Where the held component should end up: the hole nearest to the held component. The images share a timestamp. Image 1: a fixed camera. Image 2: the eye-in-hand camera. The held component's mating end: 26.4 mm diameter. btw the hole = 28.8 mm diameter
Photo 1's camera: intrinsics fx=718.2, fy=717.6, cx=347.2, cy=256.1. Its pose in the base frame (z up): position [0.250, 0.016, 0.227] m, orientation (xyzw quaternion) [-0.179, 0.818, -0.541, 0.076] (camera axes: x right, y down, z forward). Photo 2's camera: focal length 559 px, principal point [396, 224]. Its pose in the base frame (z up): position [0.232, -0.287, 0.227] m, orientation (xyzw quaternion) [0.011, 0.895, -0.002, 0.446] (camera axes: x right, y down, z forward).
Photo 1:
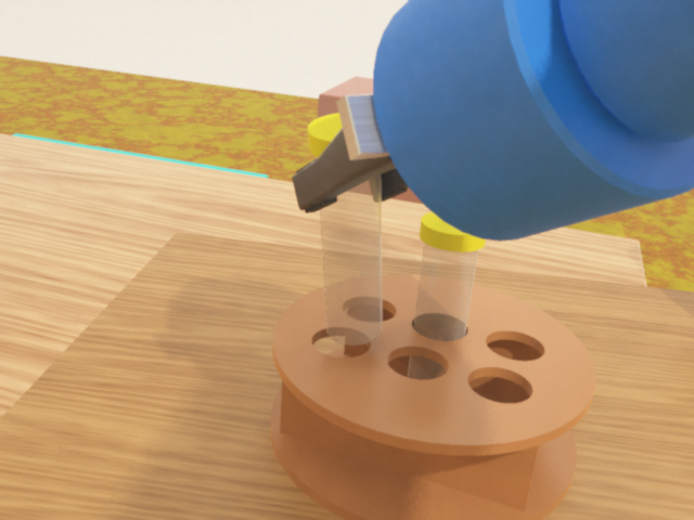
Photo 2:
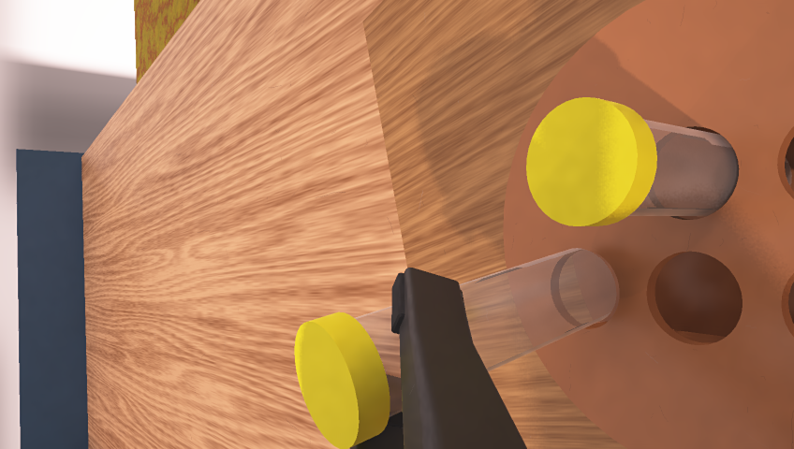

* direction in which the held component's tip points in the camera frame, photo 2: [0.81, -0.18, 0.56]
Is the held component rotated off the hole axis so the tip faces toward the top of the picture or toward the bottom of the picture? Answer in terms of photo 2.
up
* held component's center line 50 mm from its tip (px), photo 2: [479, 324]
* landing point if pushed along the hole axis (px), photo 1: [353, 342]
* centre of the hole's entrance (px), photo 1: [341, 341]
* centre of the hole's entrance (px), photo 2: [583, 289]
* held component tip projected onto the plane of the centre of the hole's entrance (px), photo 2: [595, 283]
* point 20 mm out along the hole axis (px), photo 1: [344, 304]
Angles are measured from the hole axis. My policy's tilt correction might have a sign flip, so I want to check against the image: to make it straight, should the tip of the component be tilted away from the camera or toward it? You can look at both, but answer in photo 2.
The tip should be tilted away from the camera.
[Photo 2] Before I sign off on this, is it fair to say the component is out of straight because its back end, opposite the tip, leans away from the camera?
Yes
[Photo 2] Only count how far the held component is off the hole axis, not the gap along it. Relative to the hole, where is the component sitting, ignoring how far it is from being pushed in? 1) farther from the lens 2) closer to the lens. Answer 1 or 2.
2
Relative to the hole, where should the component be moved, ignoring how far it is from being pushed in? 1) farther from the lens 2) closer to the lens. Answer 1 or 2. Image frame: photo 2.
1
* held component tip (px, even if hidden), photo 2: [583, 284]
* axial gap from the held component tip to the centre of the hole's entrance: 7.0 mm
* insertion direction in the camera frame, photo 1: [-0.07, 0.91, 0.40]
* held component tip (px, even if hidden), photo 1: [354, 329]
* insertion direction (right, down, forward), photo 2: [0.80, -0.01, 0.60]
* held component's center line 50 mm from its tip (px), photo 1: [351, 239]
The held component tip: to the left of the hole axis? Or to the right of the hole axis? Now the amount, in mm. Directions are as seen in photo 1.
right, 5.7 mm
